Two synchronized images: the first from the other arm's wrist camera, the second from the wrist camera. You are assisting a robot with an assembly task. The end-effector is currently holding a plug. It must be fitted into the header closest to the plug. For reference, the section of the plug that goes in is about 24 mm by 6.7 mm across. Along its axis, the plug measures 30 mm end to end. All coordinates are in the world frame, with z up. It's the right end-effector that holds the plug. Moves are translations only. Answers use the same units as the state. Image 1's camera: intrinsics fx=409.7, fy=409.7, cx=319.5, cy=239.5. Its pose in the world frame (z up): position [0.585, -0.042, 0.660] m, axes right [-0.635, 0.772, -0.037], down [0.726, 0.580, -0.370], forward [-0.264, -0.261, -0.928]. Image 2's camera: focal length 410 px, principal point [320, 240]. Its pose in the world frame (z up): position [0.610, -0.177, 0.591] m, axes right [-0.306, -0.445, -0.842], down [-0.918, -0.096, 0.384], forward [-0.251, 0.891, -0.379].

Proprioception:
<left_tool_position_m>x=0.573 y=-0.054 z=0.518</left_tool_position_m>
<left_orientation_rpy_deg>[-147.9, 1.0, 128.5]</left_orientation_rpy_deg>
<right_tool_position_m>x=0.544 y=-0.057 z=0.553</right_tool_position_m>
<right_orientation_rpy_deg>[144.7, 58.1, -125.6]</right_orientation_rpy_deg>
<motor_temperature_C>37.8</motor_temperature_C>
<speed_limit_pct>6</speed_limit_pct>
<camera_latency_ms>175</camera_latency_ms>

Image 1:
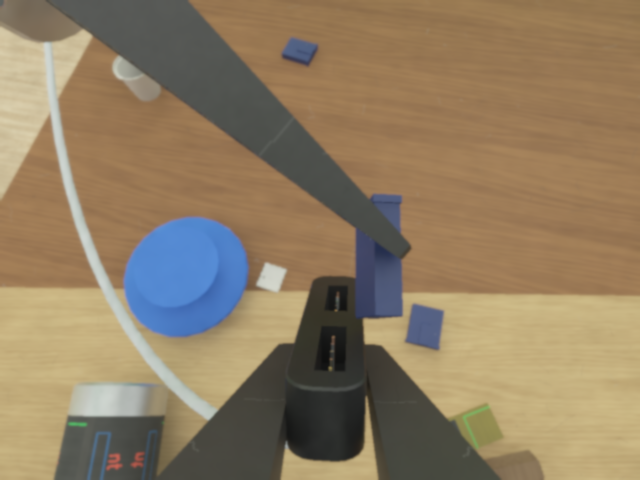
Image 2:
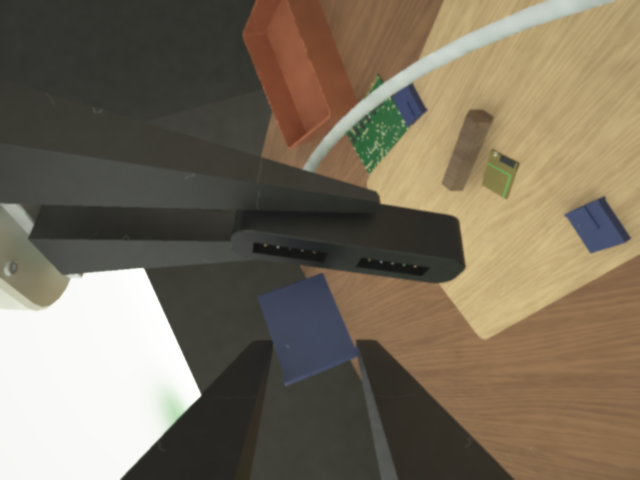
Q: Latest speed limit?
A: 6%
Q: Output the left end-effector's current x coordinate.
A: 0.573
